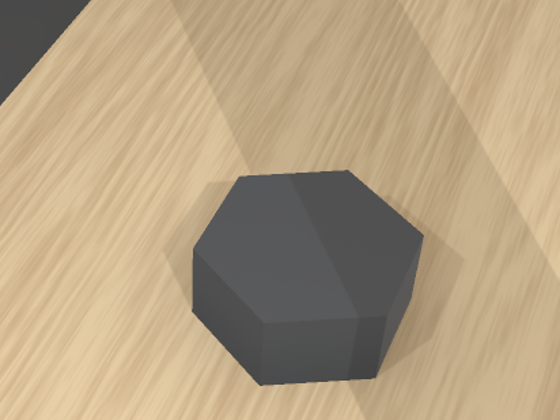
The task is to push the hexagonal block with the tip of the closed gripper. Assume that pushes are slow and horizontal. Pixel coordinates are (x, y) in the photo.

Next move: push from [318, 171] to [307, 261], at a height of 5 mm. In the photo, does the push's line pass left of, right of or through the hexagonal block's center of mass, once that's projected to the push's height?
Through it

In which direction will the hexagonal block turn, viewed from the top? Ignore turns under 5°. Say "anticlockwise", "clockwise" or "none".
none
